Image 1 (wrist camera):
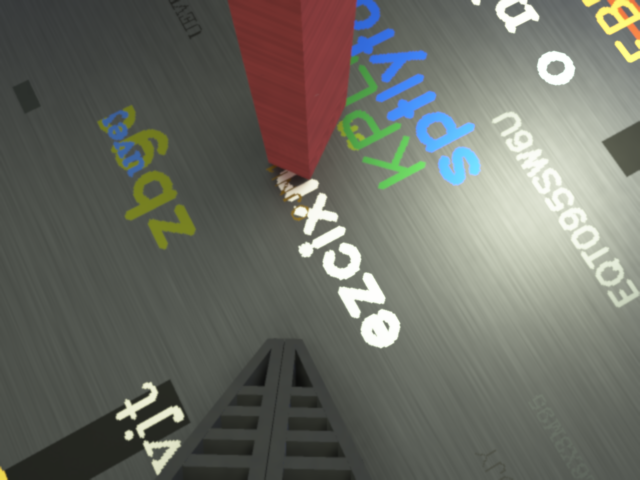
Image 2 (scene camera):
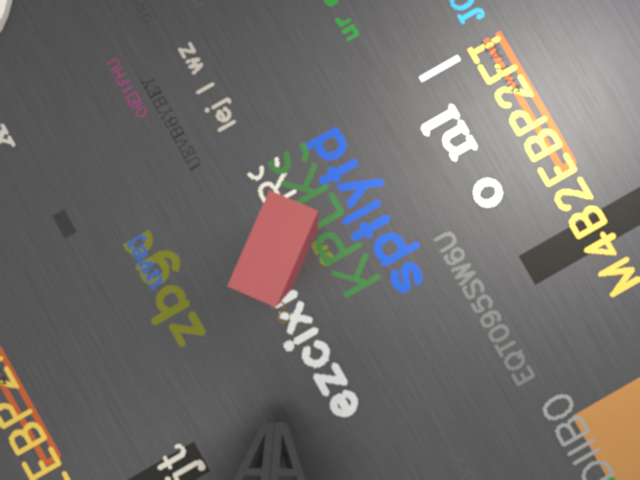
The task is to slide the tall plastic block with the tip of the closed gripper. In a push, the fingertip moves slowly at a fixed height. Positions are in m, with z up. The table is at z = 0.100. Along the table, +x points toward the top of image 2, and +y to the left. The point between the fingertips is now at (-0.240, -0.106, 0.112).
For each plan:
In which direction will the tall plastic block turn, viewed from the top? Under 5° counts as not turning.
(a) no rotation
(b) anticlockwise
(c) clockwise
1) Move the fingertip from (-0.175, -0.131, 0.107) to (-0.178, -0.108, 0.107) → c
